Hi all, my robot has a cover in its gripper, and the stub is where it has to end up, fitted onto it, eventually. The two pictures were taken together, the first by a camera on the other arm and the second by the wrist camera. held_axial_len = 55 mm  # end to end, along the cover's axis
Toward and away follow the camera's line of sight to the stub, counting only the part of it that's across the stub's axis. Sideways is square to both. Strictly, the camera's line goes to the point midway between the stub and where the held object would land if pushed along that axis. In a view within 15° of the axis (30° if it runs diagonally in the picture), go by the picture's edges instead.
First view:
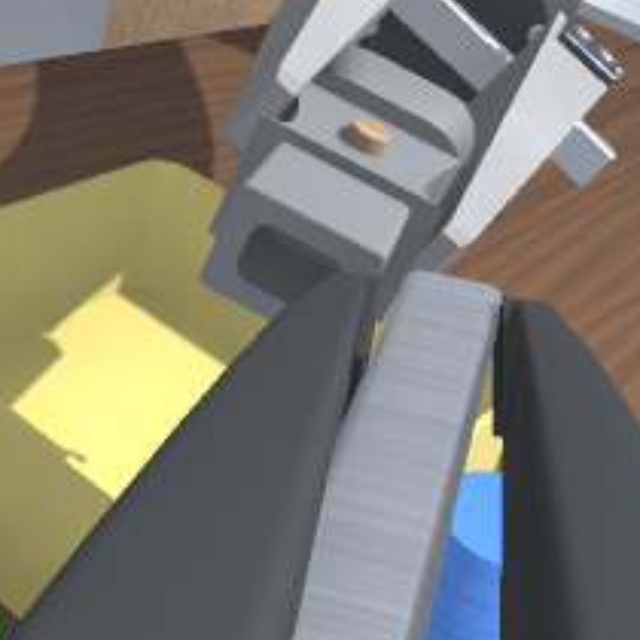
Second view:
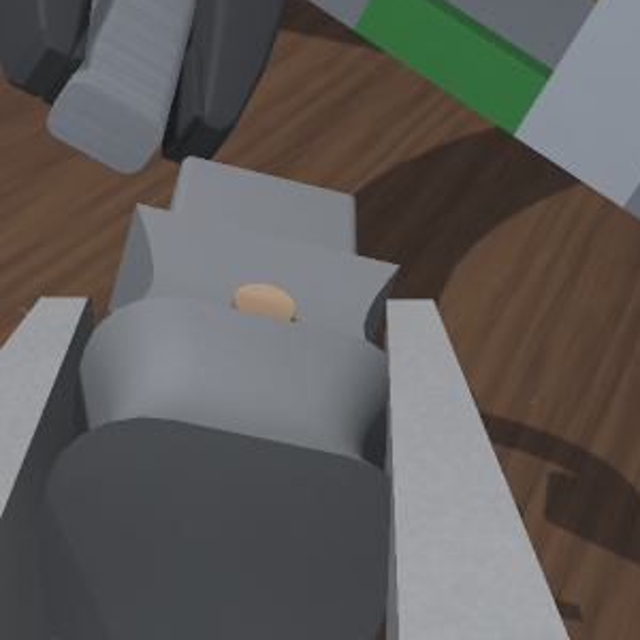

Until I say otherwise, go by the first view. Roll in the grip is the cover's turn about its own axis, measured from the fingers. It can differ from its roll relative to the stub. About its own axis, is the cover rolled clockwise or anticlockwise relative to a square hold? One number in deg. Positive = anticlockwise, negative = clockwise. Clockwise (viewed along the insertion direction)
-16
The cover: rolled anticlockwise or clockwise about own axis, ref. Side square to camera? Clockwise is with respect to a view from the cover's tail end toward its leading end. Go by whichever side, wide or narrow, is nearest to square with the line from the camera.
clockwise
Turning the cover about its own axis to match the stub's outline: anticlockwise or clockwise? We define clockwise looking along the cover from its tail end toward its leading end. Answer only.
clockwise
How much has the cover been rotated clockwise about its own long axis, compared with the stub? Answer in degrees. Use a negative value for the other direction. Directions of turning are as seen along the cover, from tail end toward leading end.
-18
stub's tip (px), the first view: (450, 306)
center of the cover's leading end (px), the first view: (290, 270)
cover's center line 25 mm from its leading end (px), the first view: (334, 201)
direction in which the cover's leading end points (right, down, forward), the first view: [-0.19, 0.33, -0.92]
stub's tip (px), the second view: (105, 128)
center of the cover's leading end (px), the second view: (254, 233)
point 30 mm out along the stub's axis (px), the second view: (59, 264)
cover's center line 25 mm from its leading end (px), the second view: (241, 355)
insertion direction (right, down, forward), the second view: [-0.05, -0.41, 0.91]
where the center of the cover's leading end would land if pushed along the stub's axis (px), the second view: (255, 222)
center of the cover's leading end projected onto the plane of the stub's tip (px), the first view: (284, 279)
